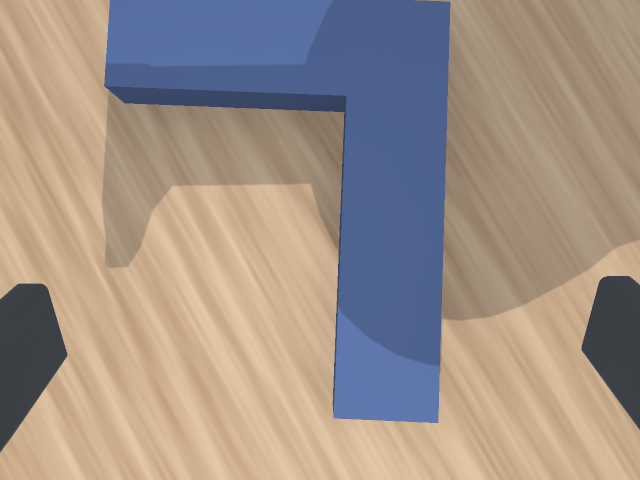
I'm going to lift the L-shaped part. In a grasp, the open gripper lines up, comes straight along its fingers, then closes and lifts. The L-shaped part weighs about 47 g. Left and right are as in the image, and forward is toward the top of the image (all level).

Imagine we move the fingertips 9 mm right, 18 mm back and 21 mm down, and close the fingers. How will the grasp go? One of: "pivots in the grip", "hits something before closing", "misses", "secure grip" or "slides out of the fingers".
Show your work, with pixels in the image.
Open fingertips: (135, 386) and (583, 381)
Their height above the table: 10 mm
Way in: clear.
The fingers overlap it by 7 mm from their tips.
Width at the pads: 25 mm
Once gripped, the pads press on it about 5° from head-on.
Weight: about 47 g
Center of mass: (331, 150)
The pads can hold that.
Answer: secure grip

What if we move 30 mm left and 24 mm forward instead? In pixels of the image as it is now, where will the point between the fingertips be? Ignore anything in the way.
(178, 204)
